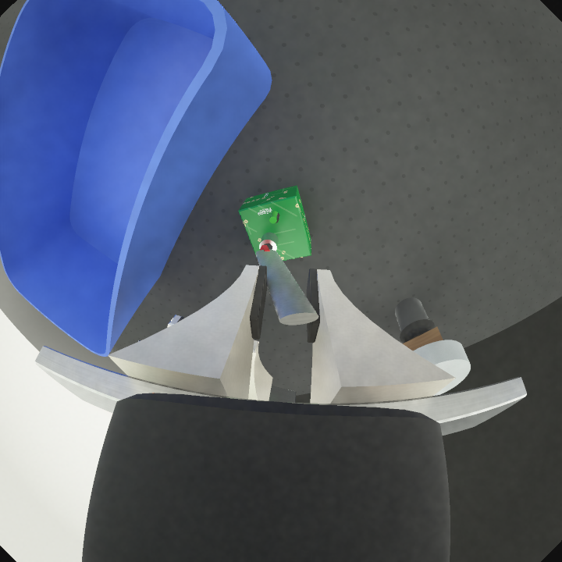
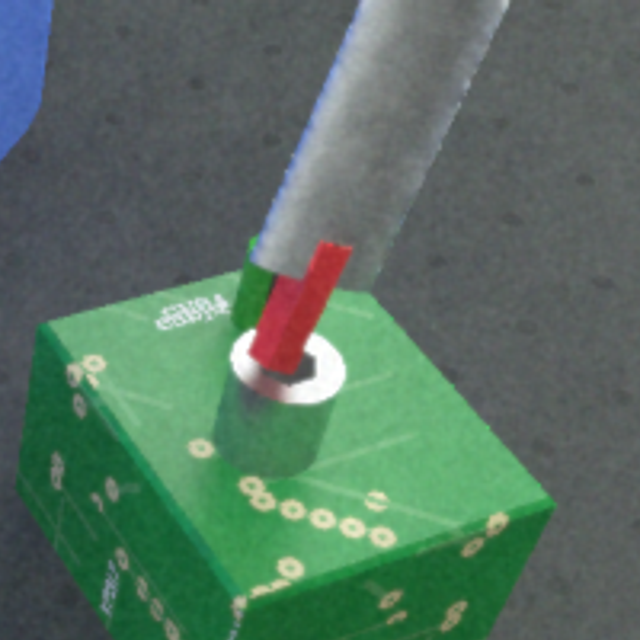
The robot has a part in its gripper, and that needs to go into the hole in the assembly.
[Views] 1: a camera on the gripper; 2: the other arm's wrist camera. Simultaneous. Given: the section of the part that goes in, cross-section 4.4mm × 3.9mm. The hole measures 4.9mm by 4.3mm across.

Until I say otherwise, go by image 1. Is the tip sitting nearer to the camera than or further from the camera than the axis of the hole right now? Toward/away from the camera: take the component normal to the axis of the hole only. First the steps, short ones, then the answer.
Image 1: tip at (264, 248), hole at (268, 247)
Image 2: tip at (271, 360), hole at (288, 364)
Let g be the gap along the axis, d the offset away from image 1's camera, and s the offset to the right in image 1
s ≈ -1.5 mm
In image 1 it looks 1.2 mm out along the axis: 0.51 g + 0.86 d + 0.01 s = 1.2
In image 2 it looks 0.0 mm out along the axis: 0.77 g - 0.62 d + 0.13 s = 0.0
Solving: g = 0.9 mm, d = 0.9 mm
So: further
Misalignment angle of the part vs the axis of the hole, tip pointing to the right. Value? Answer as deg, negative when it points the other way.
-12
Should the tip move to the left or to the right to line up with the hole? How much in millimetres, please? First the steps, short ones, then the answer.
Tip at (264, 248), hole at (268, 247)
Gap along the axis ≈ 0.9 mm
Pushed straight in, it lands at (264, 248)
Its miss has a component of 3.1 px to the left
Scale that way ≈ 2.1 px/mm
Offset = 3.1 / 2.1 = 1.5 mm
So: right, 1.5 mm
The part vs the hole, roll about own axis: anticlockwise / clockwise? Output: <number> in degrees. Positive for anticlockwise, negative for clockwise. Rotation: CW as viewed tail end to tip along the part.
-18
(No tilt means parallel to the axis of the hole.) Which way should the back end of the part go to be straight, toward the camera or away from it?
Away from the camera, by 18°.
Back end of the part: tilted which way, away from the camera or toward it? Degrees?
Toward the camera, 18°
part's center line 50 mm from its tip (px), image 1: (288, 296)
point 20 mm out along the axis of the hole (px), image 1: (261, 271)
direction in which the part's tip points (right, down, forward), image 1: [-0.19, -0.39, 0.90]
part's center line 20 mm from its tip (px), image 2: (395, 89)
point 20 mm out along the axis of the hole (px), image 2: (360, 124)
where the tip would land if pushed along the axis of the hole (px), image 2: (268, 369)
